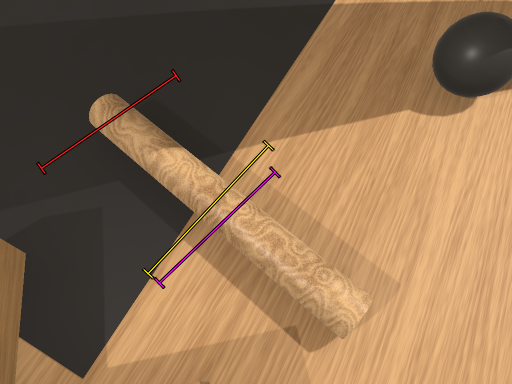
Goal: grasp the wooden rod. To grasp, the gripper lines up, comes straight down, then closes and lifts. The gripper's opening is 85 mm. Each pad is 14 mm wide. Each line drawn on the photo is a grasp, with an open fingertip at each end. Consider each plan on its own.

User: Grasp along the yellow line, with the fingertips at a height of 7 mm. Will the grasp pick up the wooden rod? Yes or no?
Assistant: Yes

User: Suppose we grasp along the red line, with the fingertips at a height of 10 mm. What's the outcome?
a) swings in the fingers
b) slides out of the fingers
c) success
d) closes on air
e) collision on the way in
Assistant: c
